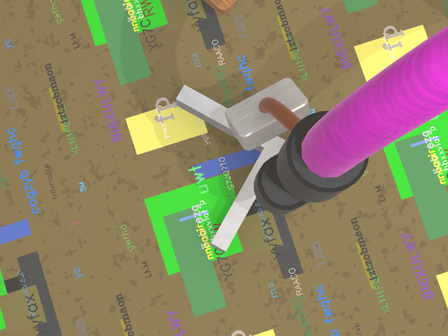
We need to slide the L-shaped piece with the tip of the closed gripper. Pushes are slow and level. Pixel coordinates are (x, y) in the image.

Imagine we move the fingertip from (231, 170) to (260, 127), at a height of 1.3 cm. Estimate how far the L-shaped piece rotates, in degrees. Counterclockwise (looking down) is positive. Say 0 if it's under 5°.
0
